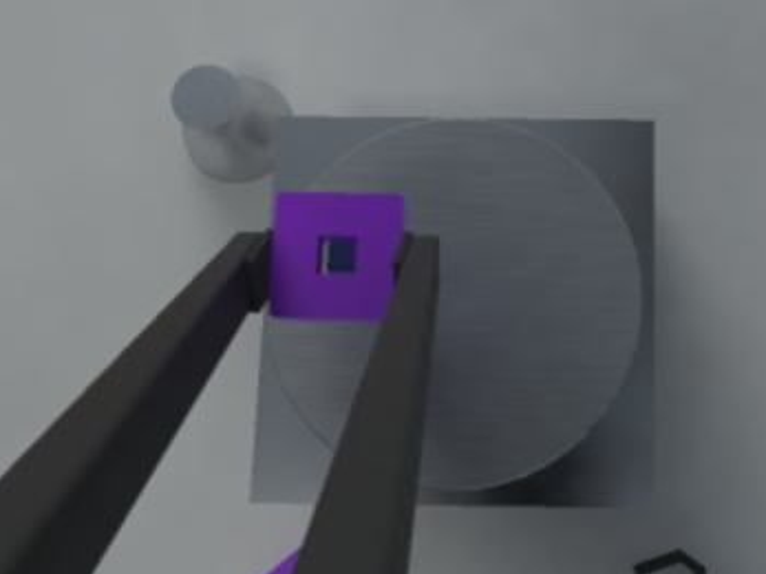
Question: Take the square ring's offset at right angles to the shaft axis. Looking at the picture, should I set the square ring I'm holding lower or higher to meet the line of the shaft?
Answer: higher
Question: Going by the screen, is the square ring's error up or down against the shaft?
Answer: The error is down on the screen.
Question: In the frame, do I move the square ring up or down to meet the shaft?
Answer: up
